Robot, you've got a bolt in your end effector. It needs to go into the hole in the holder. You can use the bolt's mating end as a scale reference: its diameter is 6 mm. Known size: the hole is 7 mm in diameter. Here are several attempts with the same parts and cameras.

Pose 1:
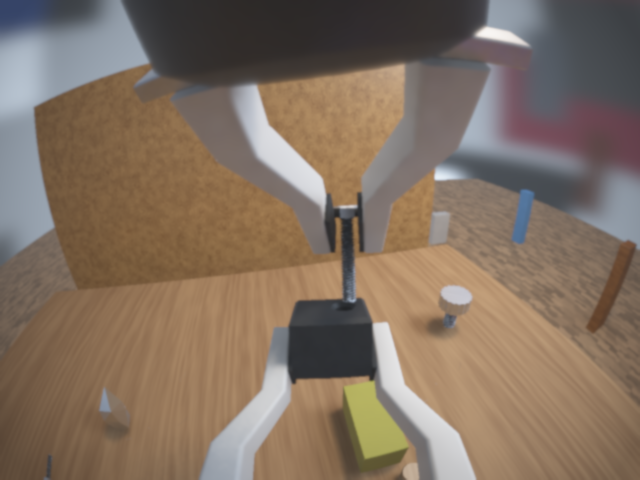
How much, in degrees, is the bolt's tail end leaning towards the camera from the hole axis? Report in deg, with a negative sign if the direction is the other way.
0
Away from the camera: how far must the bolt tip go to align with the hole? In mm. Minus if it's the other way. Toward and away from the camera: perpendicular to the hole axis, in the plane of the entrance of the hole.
-6.3
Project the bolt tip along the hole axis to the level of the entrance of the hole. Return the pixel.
(349, 300)

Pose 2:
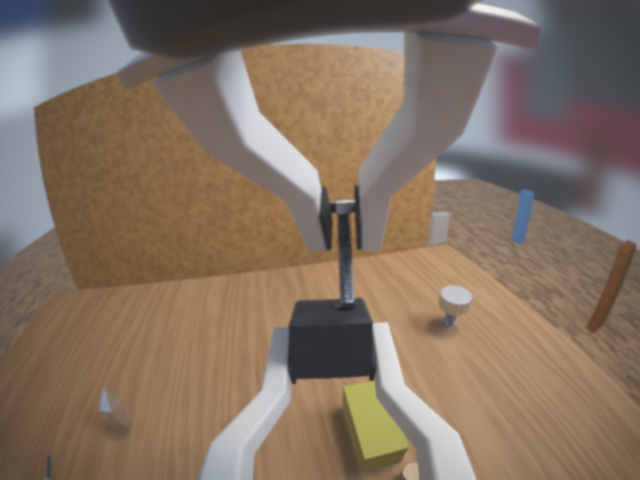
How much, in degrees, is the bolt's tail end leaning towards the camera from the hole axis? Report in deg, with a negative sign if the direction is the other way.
0
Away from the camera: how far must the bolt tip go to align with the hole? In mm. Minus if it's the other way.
-0.6
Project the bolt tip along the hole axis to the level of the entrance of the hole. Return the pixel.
(346, 305)

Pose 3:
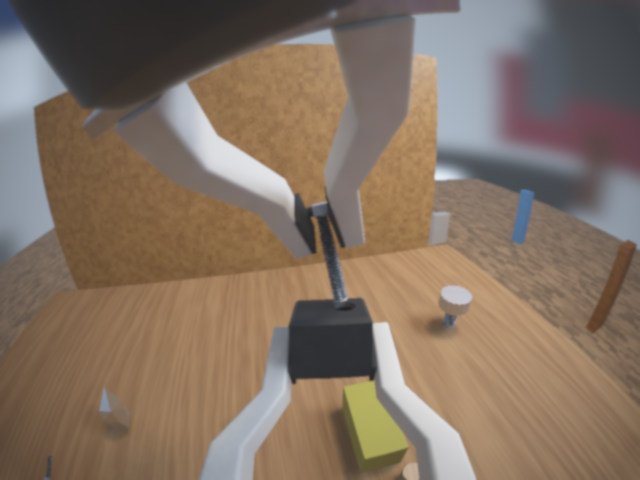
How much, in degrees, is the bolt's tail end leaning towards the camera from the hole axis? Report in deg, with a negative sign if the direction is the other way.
-1
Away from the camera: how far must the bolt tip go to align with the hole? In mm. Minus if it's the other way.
-1.5
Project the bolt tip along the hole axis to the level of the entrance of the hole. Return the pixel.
(341, 305)

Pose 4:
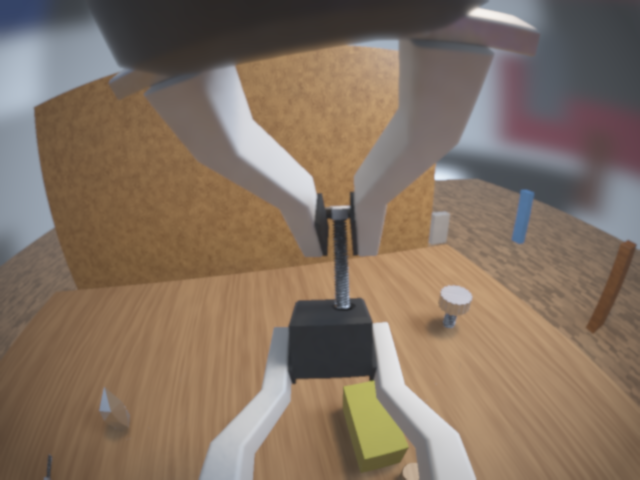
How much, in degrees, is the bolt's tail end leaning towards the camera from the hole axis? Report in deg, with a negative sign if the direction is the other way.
0
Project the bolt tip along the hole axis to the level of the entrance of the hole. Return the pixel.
(342, 306)

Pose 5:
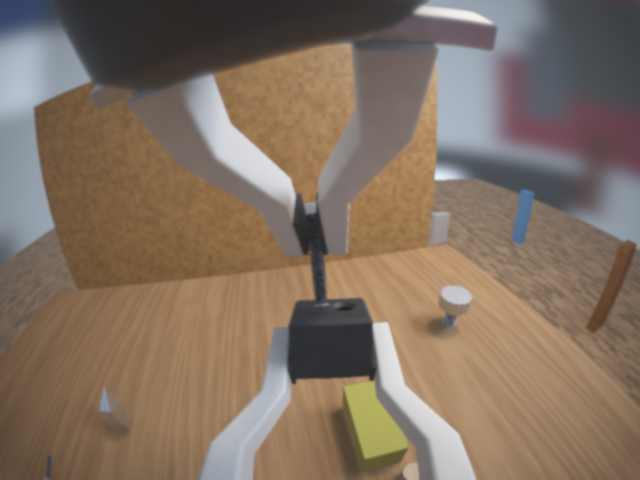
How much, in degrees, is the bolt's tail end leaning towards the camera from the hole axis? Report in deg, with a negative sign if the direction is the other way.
-22
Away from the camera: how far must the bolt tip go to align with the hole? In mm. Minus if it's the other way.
6.7
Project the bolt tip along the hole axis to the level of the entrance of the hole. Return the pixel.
(322, 313)
